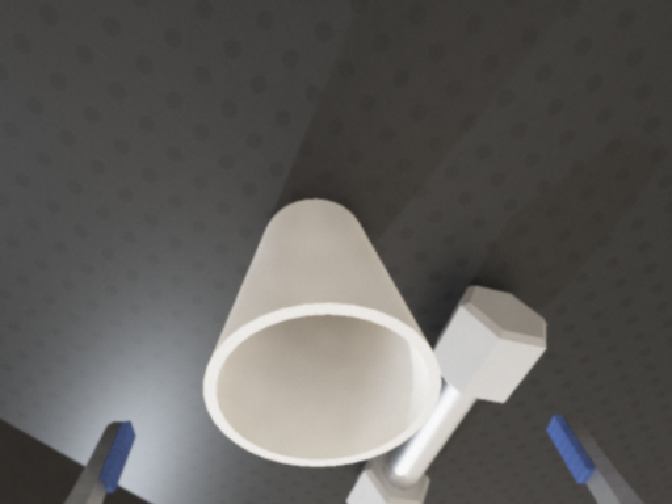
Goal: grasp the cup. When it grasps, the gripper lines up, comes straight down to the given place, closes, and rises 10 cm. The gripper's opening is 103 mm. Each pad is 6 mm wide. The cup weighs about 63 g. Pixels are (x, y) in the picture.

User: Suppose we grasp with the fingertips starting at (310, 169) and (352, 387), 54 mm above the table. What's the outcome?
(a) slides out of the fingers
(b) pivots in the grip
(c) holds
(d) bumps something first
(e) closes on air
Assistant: c
